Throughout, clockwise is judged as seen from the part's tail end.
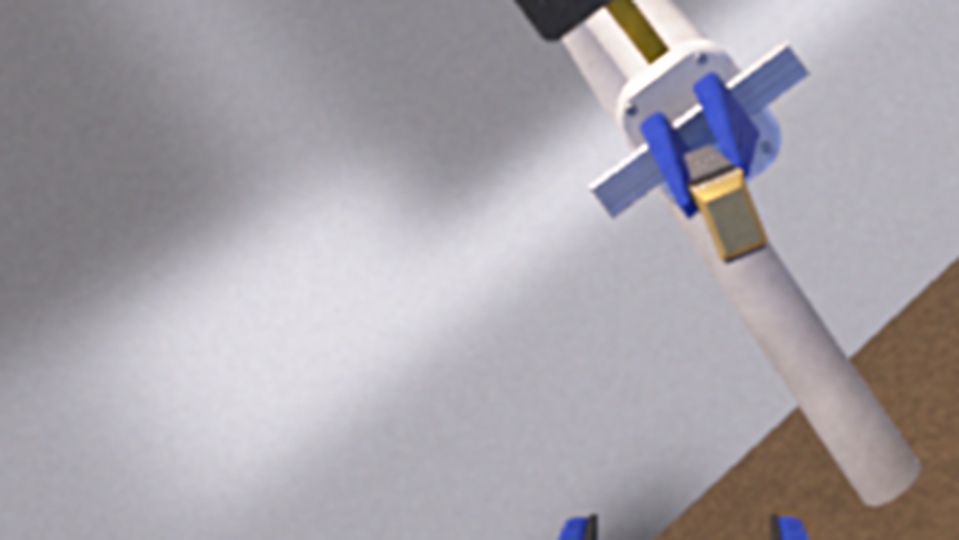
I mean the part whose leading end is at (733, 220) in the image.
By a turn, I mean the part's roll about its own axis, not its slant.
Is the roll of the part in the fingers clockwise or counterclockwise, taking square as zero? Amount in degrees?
counterclockwise, 14.7°
